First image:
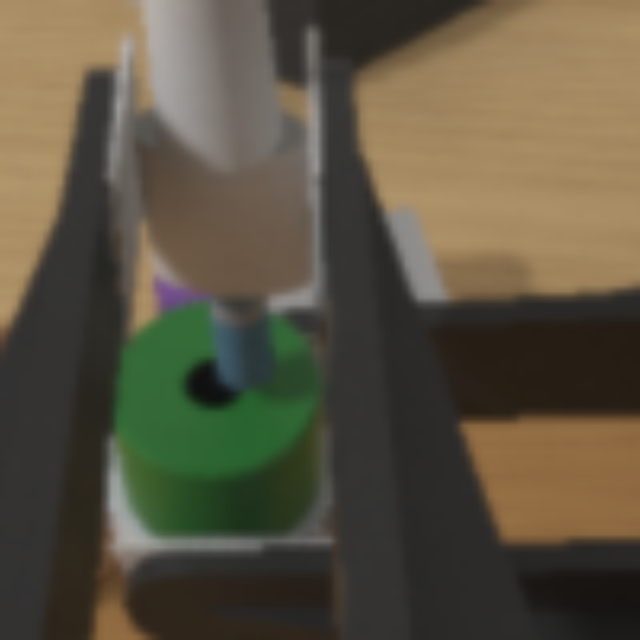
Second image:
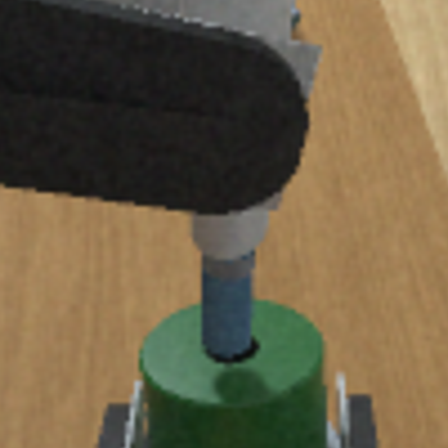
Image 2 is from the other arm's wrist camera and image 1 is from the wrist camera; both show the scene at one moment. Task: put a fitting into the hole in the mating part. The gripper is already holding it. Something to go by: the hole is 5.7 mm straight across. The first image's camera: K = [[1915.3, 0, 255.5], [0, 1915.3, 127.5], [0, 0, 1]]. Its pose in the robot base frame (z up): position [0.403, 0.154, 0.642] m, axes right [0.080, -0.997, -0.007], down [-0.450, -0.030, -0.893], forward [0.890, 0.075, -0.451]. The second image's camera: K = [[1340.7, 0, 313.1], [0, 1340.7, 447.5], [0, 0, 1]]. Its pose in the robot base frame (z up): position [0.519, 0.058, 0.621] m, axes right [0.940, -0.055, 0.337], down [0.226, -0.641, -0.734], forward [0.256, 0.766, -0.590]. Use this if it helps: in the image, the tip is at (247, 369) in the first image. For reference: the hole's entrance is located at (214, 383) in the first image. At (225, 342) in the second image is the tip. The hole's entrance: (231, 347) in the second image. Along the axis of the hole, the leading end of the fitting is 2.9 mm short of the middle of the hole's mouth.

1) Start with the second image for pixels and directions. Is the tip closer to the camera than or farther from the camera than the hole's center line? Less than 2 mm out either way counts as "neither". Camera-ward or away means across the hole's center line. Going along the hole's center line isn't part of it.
closer

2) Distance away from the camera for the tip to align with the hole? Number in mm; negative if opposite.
3.1

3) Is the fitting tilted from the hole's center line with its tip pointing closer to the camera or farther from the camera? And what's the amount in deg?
2.4° closer

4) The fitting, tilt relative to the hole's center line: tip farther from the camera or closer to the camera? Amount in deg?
2.4° closer
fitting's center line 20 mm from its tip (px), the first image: (228, 206)
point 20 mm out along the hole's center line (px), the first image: (201, 242)
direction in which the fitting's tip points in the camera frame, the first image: [0.07, 0.74, 0.67]
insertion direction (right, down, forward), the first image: [0.04, 0.67, 0.74]
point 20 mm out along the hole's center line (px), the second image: (216, 171)
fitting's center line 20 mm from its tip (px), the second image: (231, 154)
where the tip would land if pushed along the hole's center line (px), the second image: (227, 365)
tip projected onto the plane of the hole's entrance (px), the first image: (248, 388)

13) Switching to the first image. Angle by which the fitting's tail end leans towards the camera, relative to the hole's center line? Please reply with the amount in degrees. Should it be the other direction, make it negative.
-5.9
